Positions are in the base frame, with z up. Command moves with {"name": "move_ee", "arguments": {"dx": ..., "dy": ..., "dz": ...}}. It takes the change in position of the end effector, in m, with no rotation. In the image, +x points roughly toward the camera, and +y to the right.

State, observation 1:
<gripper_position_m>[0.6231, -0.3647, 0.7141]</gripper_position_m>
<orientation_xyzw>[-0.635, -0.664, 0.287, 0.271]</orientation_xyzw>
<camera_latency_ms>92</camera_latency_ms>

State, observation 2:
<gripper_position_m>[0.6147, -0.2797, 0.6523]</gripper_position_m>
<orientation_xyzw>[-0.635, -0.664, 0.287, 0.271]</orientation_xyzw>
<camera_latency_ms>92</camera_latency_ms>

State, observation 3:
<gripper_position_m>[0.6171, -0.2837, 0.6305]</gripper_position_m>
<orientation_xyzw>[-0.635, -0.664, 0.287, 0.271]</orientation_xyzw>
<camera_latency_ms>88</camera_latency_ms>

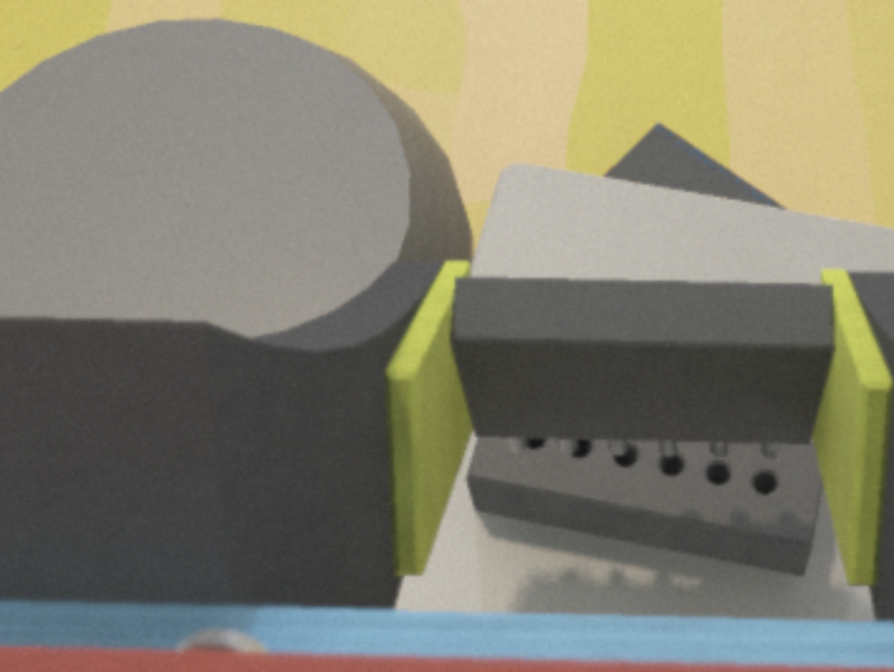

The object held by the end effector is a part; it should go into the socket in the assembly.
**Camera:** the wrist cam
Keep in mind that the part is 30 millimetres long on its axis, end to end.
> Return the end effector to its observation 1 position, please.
{"name": "move_ee", "arguments": {"dx": 0.0060, "dy": -0.0810, "dz": 0.0836}}
